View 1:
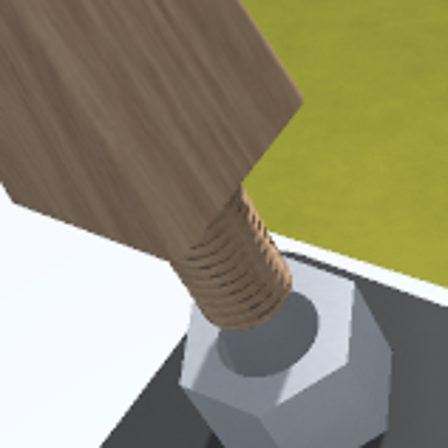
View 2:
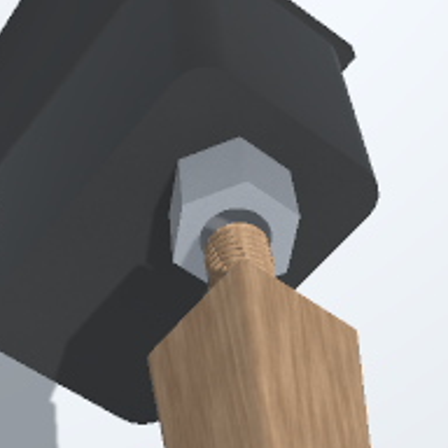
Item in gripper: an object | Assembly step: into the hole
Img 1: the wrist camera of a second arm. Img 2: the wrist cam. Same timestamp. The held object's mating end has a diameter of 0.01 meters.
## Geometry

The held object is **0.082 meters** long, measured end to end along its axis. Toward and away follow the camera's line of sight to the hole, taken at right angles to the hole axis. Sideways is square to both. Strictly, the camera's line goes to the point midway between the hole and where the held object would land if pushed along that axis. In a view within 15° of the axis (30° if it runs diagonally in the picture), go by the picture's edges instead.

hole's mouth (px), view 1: [268, 332]
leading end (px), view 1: [247, 293]
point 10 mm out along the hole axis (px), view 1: [233, 277]
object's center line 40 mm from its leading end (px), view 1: [82, 24]
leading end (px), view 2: [236, 249]
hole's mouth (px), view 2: [235, 239]
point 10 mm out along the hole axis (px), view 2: [241, 277]
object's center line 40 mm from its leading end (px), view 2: [264, 428]
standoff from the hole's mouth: 5.1 mm
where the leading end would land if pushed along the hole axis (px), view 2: [234, 230]
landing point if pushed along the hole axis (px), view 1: [264, 320]
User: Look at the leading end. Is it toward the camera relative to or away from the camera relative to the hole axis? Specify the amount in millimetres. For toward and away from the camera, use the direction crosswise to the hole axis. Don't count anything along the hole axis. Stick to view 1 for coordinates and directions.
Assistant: away, 1.6 mm
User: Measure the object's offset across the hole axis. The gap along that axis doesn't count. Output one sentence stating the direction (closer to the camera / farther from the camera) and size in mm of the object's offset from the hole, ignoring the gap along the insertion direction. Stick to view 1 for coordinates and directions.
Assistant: The object is 1.6 mm farther from the camera.
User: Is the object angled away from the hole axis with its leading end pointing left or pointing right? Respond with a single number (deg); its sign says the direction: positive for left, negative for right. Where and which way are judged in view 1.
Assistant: 0
